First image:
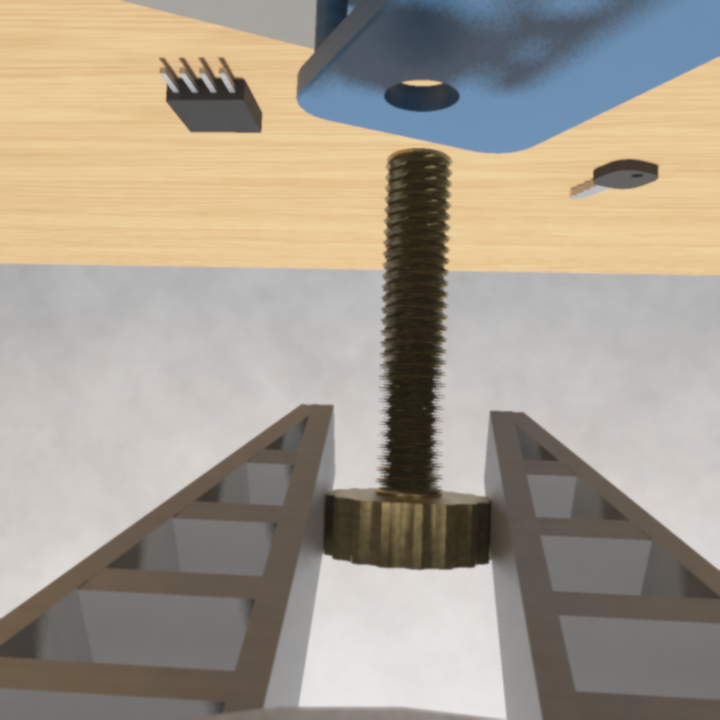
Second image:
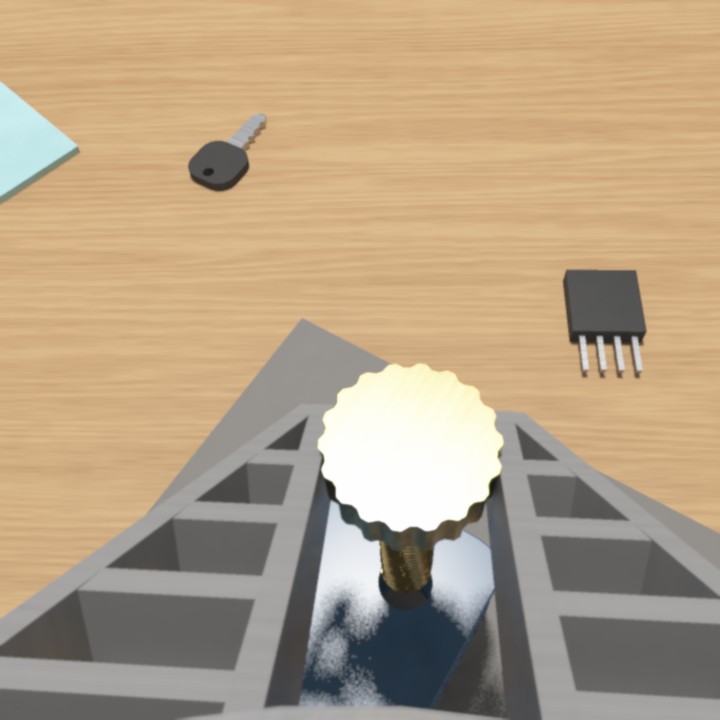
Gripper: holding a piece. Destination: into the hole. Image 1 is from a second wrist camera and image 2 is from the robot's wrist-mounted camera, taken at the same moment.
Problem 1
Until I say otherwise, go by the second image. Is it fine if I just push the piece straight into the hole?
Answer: Yes. It's lined up and straight, so push it straight in.

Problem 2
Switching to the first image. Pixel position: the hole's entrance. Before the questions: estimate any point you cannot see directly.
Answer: [421, 96]

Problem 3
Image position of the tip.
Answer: [419, 158]

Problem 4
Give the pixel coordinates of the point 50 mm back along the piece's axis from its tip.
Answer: [408, 500]

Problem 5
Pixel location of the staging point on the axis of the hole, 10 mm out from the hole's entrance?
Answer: [419, 162]

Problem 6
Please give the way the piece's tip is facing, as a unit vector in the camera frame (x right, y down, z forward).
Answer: [0.04, -1.00, 0.08]

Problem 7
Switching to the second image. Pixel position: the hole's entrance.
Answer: [405, 582]

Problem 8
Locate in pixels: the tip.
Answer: [406, 568]

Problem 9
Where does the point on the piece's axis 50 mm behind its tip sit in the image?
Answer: [409, 465]

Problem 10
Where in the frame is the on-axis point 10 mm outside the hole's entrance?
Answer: [405, 568]

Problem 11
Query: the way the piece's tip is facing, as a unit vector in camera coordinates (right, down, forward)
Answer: [0.04, 0.51, 0.86]

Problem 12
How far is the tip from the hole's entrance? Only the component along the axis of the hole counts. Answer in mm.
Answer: 9.4 mm

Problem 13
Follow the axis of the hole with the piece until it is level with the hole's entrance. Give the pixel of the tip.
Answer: [405, 581]

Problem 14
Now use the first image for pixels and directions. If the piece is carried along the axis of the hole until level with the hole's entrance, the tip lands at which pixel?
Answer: [421, 97]
